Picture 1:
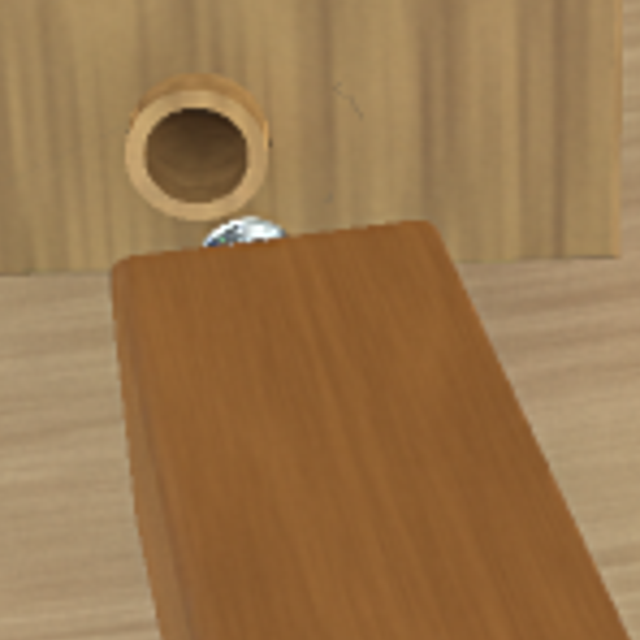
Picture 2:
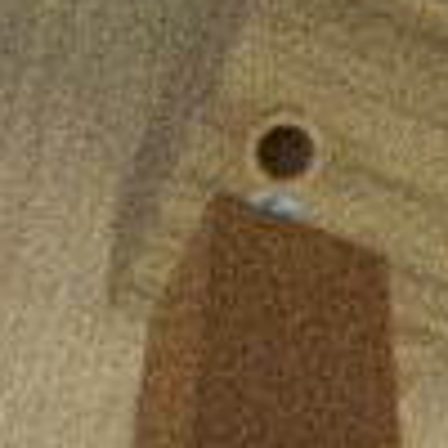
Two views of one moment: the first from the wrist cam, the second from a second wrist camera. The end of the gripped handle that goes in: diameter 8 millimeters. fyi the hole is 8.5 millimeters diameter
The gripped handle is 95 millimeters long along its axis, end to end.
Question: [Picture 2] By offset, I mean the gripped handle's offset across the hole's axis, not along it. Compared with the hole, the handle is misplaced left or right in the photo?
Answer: Left

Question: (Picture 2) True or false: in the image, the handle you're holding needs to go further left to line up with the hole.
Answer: False

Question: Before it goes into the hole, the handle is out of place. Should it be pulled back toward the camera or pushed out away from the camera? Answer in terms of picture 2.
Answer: Pulled back
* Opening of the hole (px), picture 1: (196, 156)
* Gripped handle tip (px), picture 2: (267, 216)
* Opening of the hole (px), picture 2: (285, 152)
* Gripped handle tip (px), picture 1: (246, 262)

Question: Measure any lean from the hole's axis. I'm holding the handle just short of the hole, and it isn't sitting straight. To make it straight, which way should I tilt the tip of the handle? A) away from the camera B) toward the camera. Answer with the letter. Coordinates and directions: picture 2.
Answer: A

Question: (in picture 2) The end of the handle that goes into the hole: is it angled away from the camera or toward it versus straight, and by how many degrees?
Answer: Toward the camera, 8°
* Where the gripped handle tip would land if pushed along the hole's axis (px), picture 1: (254, 176)
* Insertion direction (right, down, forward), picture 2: [0.01, -0.28, 0.96]
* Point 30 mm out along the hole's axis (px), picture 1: (171, 334)

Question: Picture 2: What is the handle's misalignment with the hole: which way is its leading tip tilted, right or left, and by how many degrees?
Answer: Right, 7 degrees

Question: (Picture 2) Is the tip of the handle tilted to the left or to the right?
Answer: The tip is tilted to the right.
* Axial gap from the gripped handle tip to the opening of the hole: 15.4 mm
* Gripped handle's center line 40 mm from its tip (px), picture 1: (344, 563)
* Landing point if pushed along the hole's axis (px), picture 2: (259, 175)
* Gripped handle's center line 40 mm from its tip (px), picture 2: (261, 413)

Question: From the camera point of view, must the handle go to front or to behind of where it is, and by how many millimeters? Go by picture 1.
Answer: To front, 1.2 mm

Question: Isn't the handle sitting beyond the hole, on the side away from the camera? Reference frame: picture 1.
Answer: Yes
